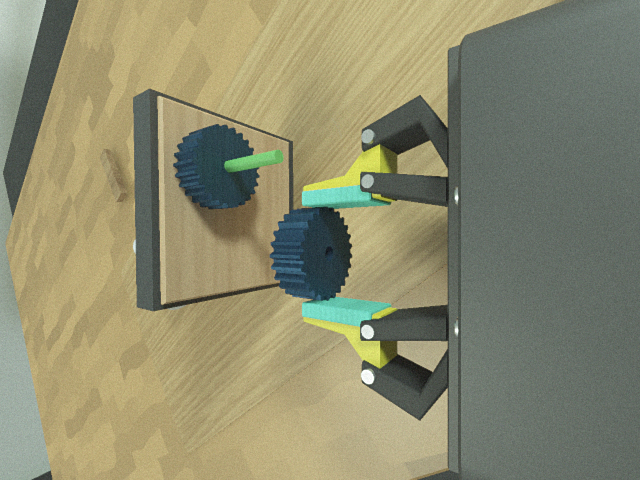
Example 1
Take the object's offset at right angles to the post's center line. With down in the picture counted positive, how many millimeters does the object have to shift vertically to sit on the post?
-40.7 mm

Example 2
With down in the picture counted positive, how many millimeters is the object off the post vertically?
40.7 mm

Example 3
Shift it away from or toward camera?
Toward

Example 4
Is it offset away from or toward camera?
Away
